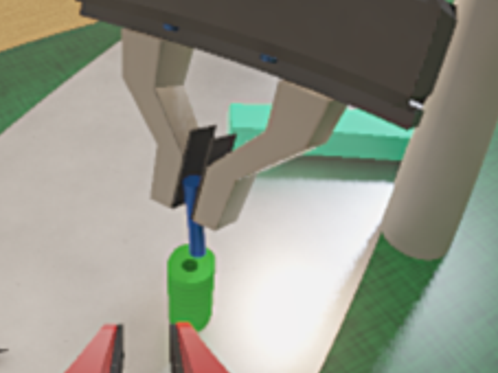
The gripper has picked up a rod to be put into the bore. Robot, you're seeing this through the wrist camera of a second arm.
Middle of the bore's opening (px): (190, 265)
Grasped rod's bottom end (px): (197, 251)
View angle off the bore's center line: 42°
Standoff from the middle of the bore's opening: 6 mm
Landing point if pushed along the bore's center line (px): (197, 263)
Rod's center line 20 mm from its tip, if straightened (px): (198, 212)

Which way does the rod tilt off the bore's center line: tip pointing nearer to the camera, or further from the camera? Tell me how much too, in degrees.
Nearer, 3°

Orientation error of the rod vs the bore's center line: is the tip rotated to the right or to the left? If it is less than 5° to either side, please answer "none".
none
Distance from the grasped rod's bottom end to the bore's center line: 3 mm
